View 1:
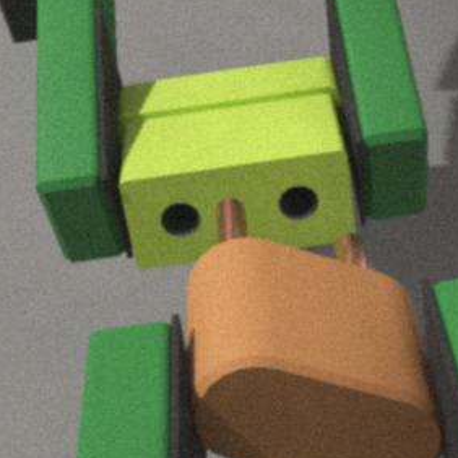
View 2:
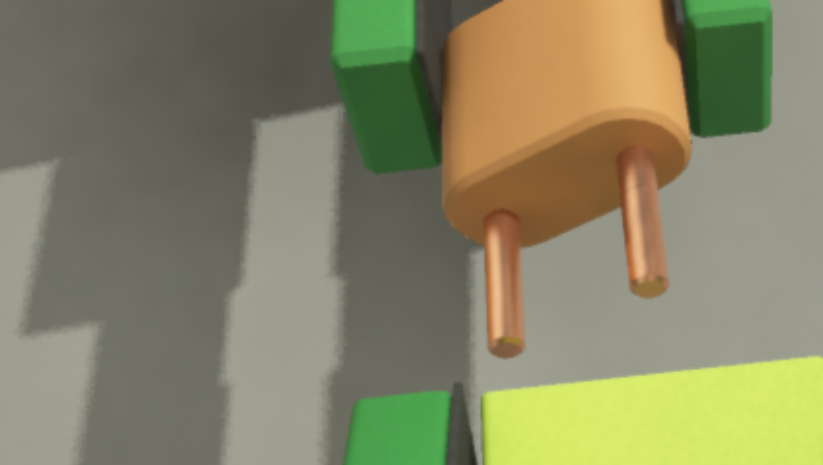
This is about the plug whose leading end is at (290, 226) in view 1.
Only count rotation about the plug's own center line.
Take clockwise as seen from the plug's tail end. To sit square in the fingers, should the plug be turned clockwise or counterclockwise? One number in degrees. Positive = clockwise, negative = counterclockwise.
-28
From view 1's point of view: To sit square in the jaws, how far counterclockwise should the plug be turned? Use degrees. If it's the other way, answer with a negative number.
28
